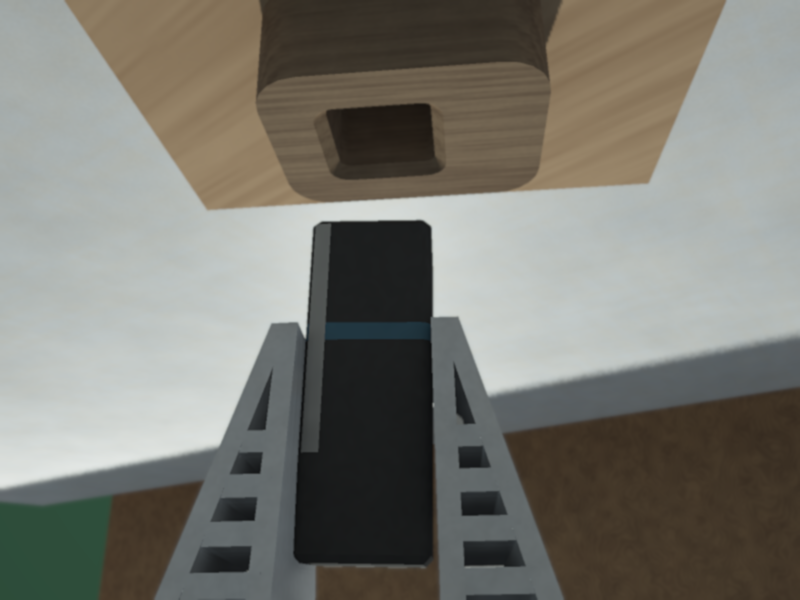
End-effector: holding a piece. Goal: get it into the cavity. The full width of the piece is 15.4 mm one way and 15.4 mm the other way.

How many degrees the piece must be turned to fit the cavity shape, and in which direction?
2° counterclockwise

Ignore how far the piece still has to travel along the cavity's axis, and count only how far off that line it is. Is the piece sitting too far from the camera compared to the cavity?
No

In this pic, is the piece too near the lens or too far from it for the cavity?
Too near

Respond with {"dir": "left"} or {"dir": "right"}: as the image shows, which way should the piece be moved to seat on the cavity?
{"dir": "right"}

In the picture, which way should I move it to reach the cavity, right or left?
right

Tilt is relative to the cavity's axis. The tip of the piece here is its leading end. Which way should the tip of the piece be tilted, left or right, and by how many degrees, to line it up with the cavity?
Left, 2 degrees

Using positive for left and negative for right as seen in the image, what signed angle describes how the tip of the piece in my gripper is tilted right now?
-2°

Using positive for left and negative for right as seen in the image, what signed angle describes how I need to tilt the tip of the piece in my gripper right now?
2°
